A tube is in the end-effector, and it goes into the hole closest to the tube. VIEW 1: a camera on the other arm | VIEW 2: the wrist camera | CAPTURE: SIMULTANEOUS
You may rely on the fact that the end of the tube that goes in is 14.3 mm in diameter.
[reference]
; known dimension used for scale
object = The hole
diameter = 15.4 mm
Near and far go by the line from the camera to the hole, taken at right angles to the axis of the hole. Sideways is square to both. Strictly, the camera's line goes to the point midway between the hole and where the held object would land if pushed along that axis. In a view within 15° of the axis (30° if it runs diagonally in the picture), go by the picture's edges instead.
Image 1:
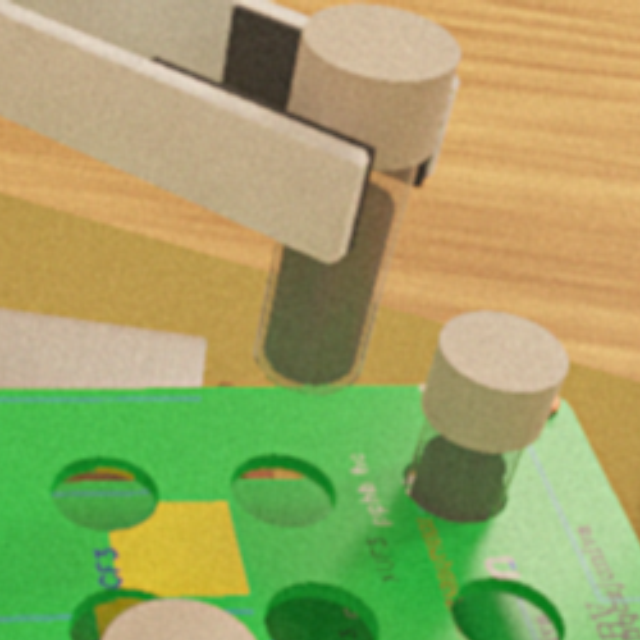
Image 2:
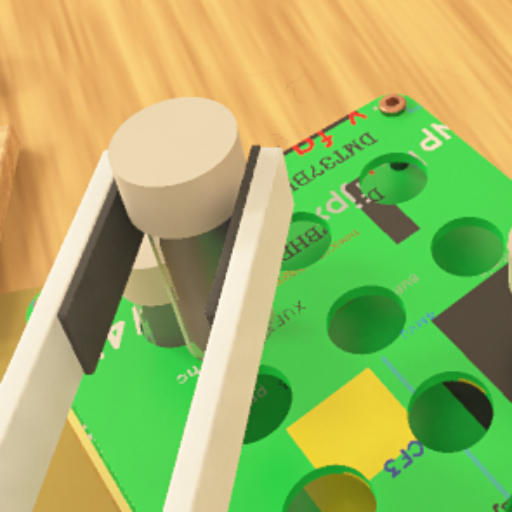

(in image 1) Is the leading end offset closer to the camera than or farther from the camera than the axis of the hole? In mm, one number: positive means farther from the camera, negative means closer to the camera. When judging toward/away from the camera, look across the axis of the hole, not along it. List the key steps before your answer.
Image 1: leading end at [306, 364], hole at [283, 489]
Image 2: leading end at [231, 329], hole at [248, 403]
Let g be the gap along the axis, d the offset away from image 1's camera, and s the offset to the right in image 1
s ≈ -0.9 mm
In image 1 it looks 16.5 mm out along the axis: 0.75 g + 0.66 d = 16.5
In image 2 it looks 0.9 mm across the axis (right is positive): -1.0 d + 0.08 s = 0.9
Solving: g = 22.9 mm, d = -1.0 mm
So: -1.0
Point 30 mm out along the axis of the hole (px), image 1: [324, 317]
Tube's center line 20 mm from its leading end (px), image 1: [337, 231]
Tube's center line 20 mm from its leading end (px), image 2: [207, 250]
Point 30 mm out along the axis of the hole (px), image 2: [216, 300]
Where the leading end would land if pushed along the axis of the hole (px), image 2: [254, 405]
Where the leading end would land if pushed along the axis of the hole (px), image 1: [276, 492]
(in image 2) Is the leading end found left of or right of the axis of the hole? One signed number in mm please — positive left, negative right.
-0.9
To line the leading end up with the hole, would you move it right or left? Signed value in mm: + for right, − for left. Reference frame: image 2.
-0.9
